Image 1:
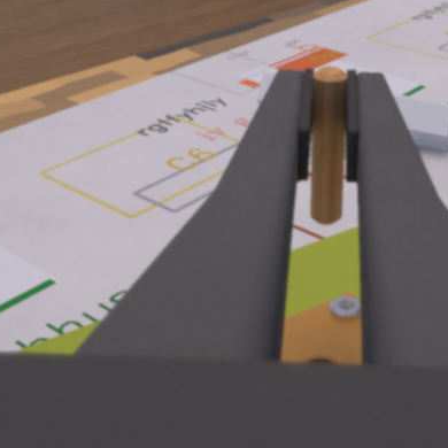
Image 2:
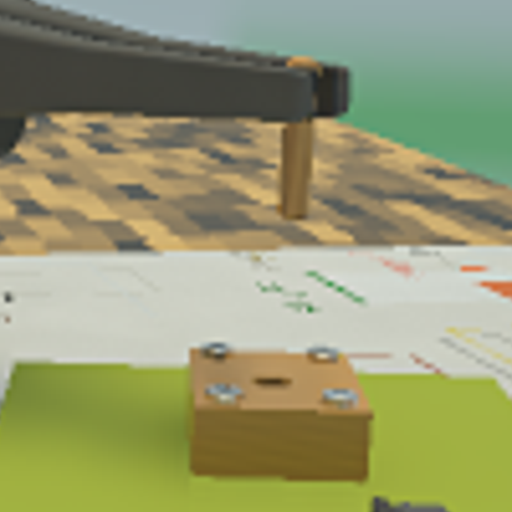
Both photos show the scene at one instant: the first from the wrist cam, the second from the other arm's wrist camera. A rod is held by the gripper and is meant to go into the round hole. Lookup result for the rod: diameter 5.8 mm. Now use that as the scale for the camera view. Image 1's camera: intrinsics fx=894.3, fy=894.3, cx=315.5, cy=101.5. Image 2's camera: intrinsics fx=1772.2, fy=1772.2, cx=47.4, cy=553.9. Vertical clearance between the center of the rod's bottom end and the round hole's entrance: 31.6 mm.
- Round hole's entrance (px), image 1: (320, 368)
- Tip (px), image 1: (325, 219)
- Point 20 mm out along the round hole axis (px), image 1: (323, 280)
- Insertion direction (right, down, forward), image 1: [-0.02, 0.92, 0.38]
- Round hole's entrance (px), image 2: (271, 381)
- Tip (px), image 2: (292, 218)
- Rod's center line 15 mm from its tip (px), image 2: (298, 136)
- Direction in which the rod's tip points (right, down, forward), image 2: [-0.02, 0.94, 0.35]
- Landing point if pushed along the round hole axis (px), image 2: (281, 383)
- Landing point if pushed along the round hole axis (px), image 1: (321, 361)
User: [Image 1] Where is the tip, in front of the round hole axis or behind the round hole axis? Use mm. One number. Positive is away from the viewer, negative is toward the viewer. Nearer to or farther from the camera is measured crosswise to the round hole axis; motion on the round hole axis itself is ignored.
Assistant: 2
